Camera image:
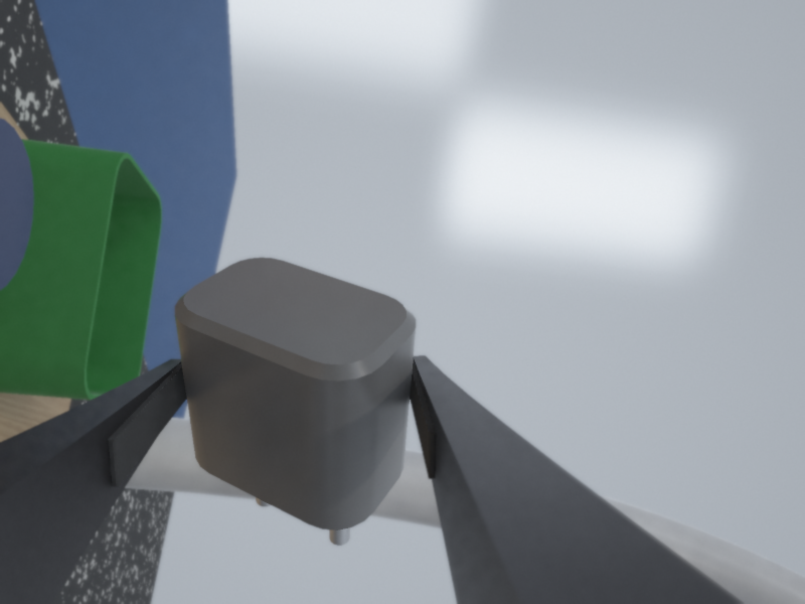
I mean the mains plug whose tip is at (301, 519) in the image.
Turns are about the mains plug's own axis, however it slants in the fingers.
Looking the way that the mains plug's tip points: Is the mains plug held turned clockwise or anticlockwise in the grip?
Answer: clockwise
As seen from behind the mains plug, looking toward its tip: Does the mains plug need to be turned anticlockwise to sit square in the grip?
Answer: yes
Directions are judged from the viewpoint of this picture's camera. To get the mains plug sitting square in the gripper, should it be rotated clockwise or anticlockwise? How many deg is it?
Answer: anticlockwise, 32°
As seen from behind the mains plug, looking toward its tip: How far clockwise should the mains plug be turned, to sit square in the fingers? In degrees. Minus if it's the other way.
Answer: -32
